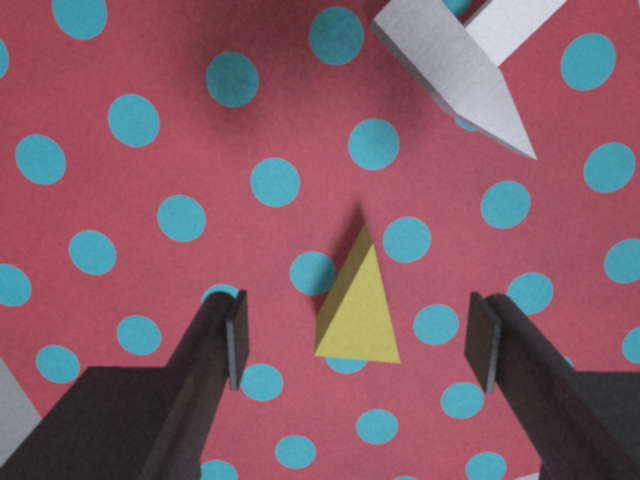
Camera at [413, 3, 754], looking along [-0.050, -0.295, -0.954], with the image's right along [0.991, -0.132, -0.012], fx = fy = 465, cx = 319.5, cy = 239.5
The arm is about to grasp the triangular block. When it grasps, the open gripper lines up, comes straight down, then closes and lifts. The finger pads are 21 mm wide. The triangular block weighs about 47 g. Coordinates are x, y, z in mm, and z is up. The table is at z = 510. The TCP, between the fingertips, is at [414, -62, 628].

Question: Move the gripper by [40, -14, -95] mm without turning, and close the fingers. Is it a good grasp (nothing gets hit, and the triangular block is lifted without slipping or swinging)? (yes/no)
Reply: no

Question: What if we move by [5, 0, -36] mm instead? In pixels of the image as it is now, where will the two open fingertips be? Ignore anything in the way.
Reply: [278, 274] and [452, 275]

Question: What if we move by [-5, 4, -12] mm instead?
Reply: [237, 295] and [439, 297]
